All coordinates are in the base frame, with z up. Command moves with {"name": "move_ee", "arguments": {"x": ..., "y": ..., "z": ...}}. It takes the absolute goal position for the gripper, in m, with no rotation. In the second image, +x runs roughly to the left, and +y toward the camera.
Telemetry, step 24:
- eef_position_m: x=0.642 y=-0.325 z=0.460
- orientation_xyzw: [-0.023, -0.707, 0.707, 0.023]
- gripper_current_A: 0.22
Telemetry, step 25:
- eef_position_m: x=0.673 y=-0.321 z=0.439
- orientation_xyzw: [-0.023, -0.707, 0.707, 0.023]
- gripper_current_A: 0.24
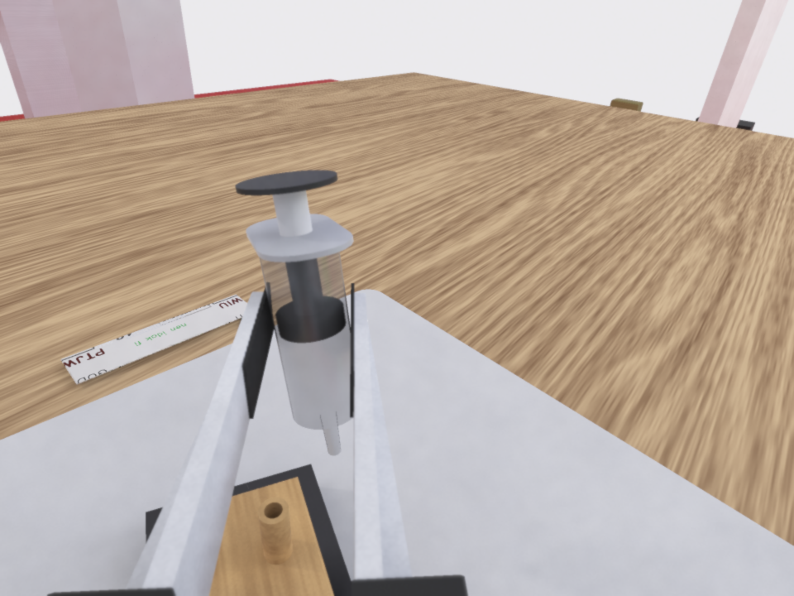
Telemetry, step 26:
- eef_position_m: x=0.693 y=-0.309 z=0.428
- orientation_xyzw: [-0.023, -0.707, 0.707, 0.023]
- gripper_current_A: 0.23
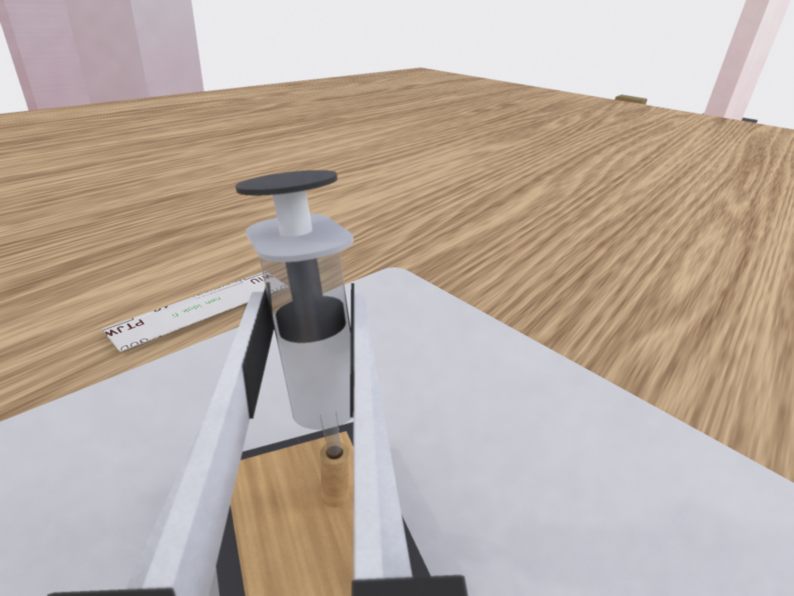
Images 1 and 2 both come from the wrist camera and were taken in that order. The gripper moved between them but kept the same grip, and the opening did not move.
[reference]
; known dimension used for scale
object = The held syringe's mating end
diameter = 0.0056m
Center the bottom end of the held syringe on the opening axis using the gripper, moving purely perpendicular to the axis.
{"name": "move_ee", "arguments": {"x": 0.693, "y": -0.309, "z": 0.428}}
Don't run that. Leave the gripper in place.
{"name": "move_ee", "arguments": {"x": 0.693, "y": -0.309, "z": 0.428}}
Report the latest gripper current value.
0.23 A
